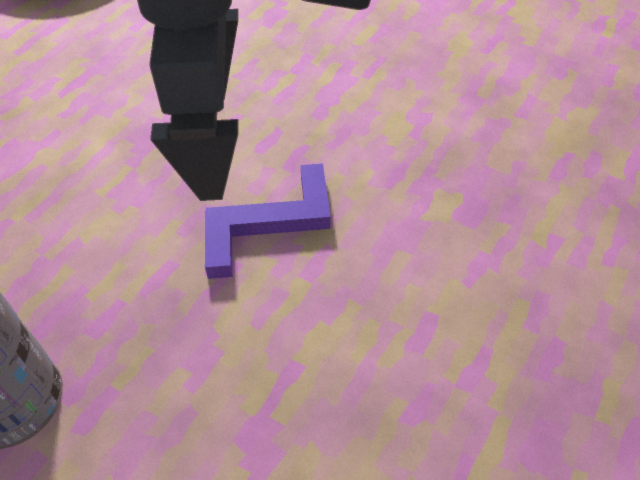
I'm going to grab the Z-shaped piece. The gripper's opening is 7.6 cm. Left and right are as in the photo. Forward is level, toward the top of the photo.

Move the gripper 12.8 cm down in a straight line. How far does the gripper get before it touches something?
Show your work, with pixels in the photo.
Path of the gripper's tip: (213, 146) to (237, 272)
Height above the table: 13.1 cm to 0.3 cm
After 11.8 cm, a finger hits the Z-shaped piece at (229, 222).
Answer: About 11.8 cm
